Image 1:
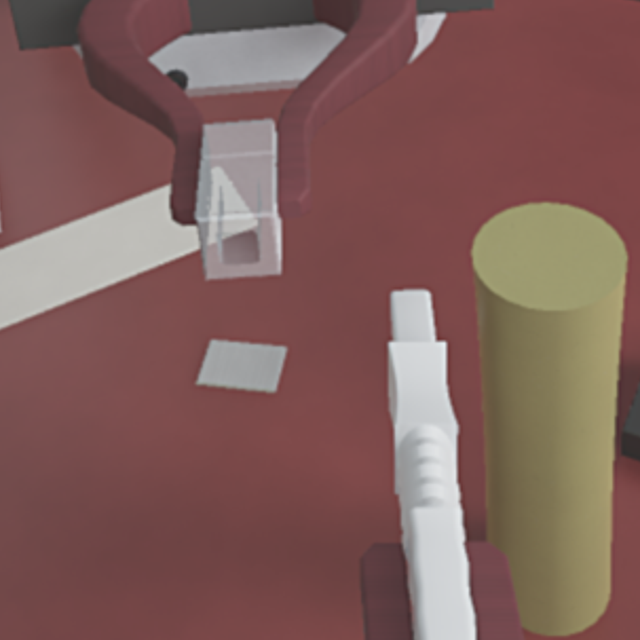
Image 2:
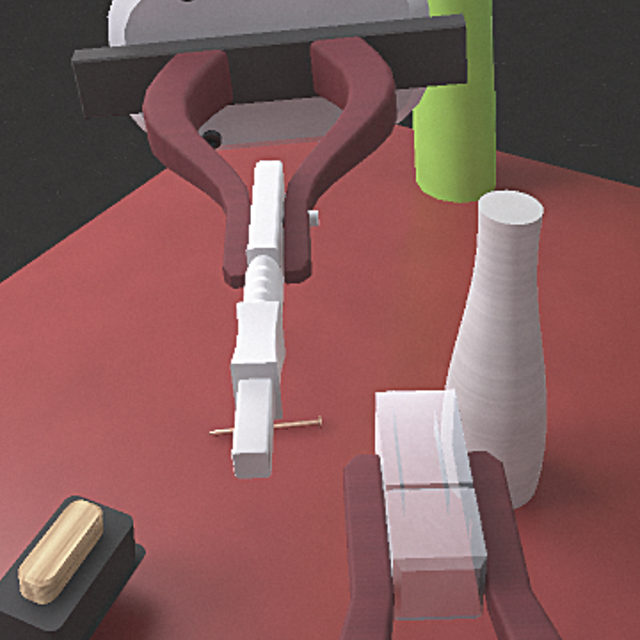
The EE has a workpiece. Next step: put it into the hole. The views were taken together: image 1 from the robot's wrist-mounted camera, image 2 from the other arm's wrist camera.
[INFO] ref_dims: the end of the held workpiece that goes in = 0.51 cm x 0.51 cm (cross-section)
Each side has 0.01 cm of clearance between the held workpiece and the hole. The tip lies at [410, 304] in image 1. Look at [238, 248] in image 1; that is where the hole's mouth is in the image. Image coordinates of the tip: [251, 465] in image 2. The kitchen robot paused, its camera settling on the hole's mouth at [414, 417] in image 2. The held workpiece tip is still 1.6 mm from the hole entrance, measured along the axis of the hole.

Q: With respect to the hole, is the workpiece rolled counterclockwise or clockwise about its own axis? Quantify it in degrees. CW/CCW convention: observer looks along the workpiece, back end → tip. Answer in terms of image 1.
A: Clockwise, 3°
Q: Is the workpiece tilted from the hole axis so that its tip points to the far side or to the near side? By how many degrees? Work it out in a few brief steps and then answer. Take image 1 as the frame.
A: If it were straight, the workpiece would be seen about 41° from end-on
It's seen about 42° from end-on
Its back end leans 42 - 41 = 1° to the far side, so its tip points to the near side
So: Near side, 1°
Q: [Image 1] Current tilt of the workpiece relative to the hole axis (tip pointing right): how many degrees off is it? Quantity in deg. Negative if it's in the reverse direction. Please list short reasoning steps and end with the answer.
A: Tip at [410, 304]
30 mm back along its center line: [428, 489]
If it were straight, that would be at [436, 485]
The difference has a component of 8.6 px left
At about 9.09 px/mm, that's 8.6 / 9.09 = 0.9 mm
Its back end leans asin(0.9 / 30) = 2° that way, so its tip points right
So: 2
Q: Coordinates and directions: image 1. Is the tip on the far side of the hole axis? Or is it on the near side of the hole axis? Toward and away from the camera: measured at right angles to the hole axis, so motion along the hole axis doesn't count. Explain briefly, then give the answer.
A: Image 1: tip at [410, 304], hole at [238, 248]
Image 2: tip at [251, 465], hole at [414, 417]
Let g be the gap along the axis, d the offset away from image 1's camera, and s the offset to the right in image 1
s ≈ 22.1 mm
In image 1 it looks 6.4 mm out along the axis: 0.61 g + 0.79 d - 0.09 s = 6.4
In image 2 it looks -3.6 mm out along the axis: 0.75 g - 0.65 d + 0.06 s = -3.6
Solving: g = 1.6 mm, d = 9.4 mm
So: Far side
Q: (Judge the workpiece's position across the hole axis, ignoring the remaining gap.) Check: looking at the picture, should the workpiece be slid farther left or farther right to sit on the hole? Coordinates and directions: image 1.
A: Farther left
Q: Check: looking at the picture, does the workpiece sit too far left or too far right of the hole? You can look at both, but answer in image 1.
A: Too far right
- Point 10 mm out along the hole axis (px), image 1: [236, 298]
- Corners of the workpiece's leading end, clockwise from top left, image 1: [390, 290], [429, 289], [429, 319], [390, 319]
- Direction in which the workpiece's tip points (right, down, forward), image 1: [0.05, -0.49, 0.87]
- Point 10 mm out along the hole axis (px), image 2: [405, 358]
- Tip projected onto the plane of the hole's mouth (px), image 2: [251, 475]
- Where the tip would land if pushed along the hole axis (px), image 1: [408, 296]
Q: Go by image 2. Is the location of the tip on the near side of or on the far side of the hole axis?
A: Far side
